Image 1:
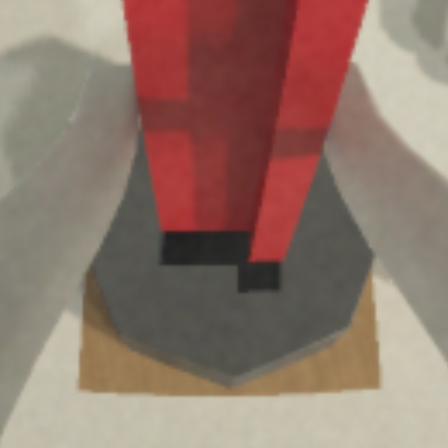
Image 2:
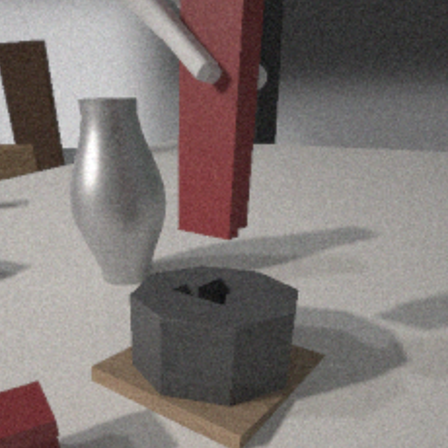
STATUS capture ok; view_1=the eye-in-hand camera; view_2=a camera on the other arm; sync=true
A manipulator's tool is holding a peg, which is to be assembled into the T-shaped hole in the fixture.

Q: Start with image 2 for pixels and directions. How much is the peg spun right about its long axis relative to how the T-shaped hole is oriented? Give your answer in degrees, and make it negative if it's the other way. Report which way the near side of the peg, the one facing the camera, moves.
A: 0
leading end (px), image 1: (221, 206)
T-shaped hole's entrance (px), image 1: (219, 237)
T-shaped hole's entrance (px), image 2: (216, 288)
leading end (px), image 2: (219, 229)
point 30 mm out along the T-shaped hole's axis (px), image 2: (220, 208)
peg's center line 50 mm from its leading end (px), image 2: (227, 69)
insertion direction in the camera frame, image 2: [-0.03, 0.90, 0.43]
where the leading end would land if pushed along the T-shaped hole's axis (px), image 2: (216, 288)
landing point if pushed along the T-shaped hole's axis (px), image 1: (219, 237)
